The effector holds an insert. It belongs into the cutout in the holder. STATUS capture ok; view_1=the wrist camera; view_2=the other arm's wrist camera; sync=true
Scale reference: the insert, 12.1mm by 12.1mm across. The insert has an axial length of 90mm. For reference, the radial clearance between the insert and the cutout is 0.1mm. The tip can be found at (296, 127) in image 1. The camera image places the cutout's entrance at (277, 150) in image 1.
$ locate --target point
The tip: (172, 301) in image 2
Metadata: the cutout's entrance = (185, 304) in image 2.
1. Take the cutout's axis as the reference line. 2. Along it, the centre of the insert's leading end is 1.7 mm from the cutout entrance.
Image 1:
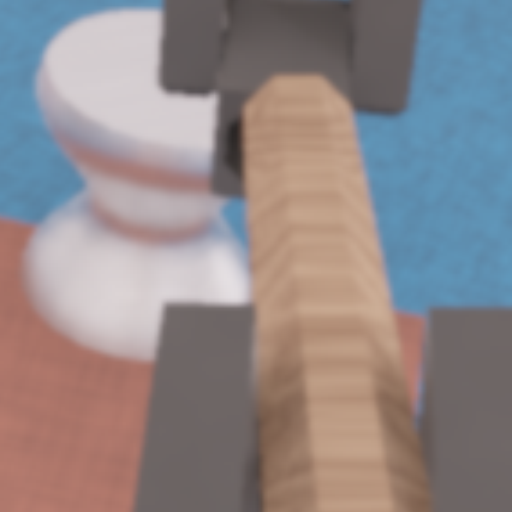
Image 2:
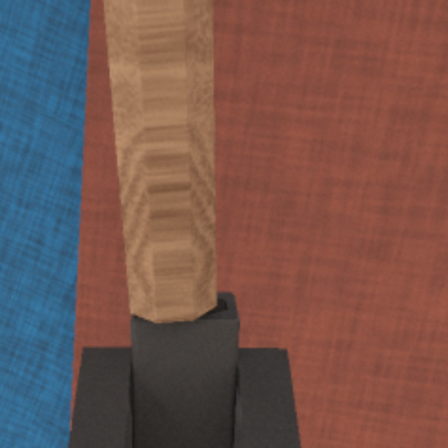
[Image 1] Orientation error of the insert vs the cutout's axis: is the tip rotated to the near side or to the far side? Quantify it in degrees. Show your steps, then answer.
Tip at (296, 127)
50 mm back along its center line: (322, 335)
If it were straight, that would be at (280, 420)
The difference has a component of 79.7 px to the near side
At about 8.39 px/mm, that's 79.7 / 8.39 = 9.5 mm
Its rear end leans asin(9.5 / 50) = 11° that way, so its tip points to the far side
Answer: 11 degrees to the far side
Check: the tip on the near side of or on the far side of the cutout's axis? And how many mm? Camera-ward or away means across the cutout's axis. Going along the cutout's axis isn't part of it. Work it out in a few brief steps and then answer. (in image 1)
Image 1: tip at (296, 127), cutout at (277, 150)
Image 2: tip at (172, 301), cutout at (185, 304)
Let g be the gap along the axis, d the offset away from image 1's camera, and s the offset to the right in image 1
s ≈ 2.1 mm
In image 1 it looks -2.7 mm out along the axis: 0.54 g + 0.84 d - 0.01 s = -2.7
In image 2 it looks 0.4 mm out along the axis: 0.96 g + 0.27 d - 0.02 s = 0.4
Solving: g = 1.7 mm, d = -4.3 mm
Answer: 4.3 mm to the near side
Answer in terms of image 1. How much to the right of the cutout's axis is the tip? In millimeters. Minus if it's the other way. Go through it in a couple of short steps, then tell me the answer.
Tip at (296, 127), cutout at (277, 150)
Gap along the axis ≈ 1.7 mm
Pushed straight in, it lands at (297, 119)
Its miss has a component of 17.9 px right
Scale that way ≈ 8.54 px/mm
Offset = 17.9 / 8.54 = 2.1 mm
Answer: 2.1
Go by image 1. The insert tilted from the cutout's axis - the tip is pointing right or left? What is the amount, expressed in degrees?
4 degrees left
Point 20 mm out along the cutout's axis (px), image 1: (270, 251)
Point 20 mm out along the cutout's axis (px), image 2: (187, 161)
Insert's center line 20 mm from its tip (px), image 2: (164, 158)
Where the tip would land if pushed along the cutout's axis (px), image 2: (171, 312)
